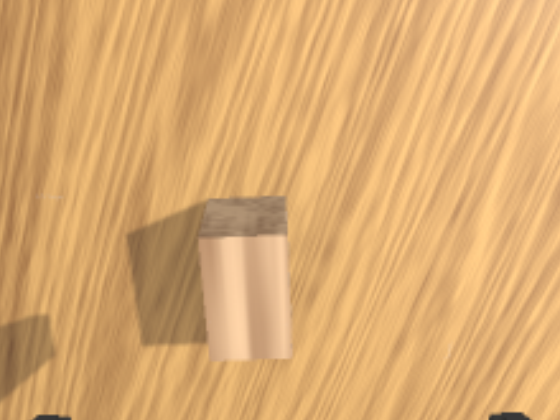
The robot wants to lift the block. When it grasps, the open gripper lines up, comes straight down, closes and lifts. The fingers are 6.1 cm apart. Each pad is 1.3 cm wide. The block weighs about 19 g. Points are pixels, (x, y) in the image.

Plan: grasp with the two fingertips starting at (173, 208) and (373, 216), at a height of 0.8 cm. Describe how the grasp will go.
It's held firmly, and lifts cleanly.
